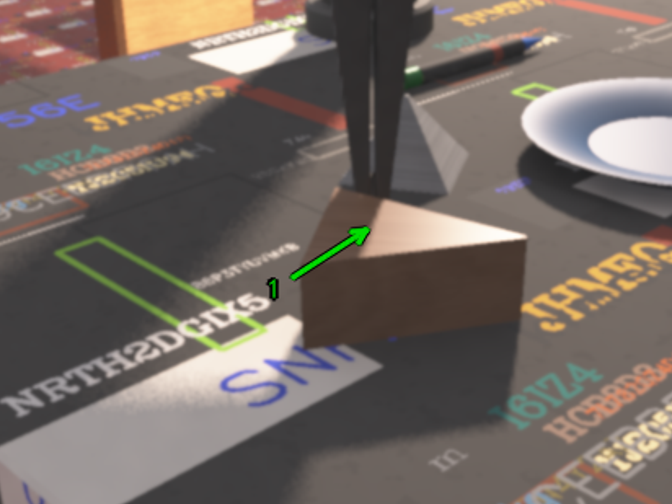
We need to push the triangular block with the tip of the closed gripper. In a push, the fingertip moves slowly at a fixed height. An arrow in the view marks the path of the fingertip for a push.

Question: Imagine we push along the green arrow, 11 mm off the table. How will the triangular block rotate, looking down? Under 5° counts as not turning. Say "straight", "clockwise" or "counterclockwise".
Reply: clockwise
